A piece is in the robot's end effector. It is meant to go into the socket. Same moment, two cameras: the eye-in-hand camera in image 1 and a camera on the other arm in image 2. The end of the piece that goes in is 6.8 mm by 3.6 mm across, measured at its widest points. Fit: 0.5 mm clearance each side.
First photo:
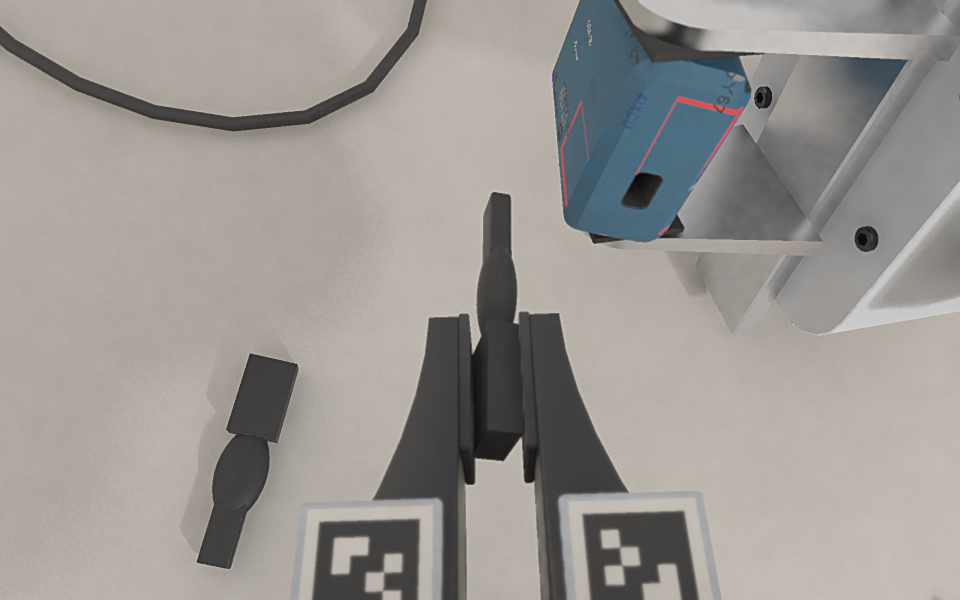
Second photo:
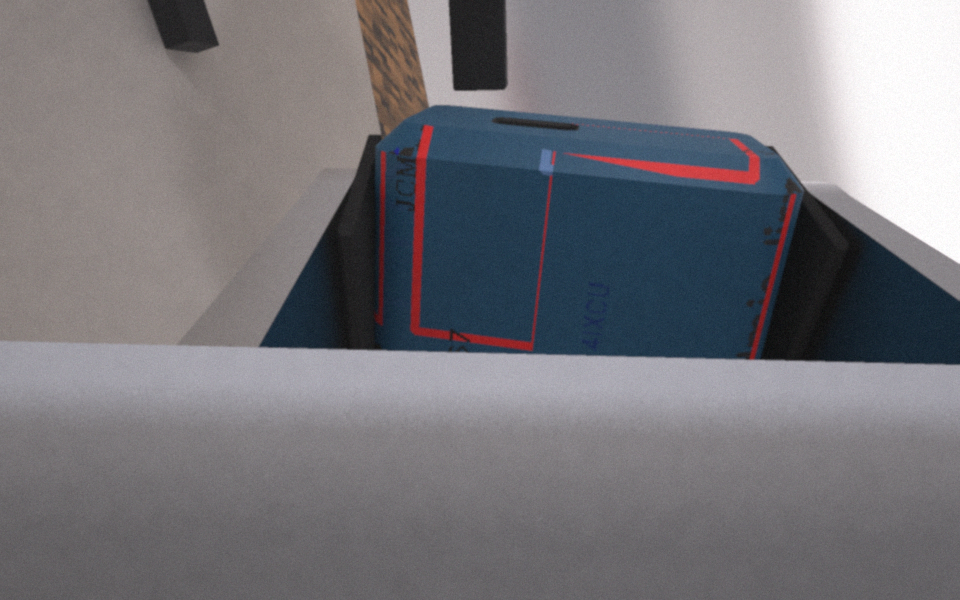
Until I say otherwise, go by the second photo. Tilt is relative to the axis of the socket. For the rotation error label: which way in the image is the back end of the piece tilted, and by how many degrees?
Left, 6°
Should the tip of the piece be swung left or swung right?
It should be swung left.
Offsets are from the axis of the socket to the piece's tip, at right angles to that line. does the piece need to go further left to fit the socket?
no
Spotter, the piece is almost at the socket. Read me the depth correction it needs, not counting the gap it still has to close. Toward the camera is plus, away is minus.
+24.2 mm
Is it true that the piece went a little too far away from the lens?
Yes
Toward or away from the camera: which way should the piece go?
Toward the camera
